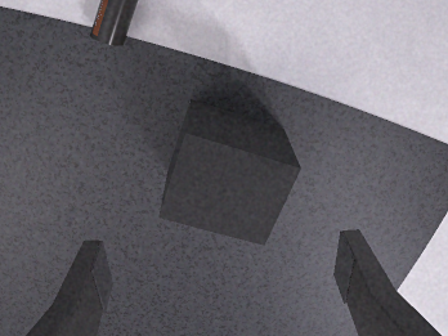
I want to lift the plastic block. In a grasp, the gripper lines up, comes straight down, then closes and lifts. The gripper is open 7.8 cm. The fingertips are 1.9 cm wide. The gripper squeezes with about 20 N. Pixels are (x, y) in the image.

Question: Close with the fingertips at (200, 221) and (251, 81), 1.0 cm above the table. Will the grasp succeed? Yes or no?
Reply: Yes
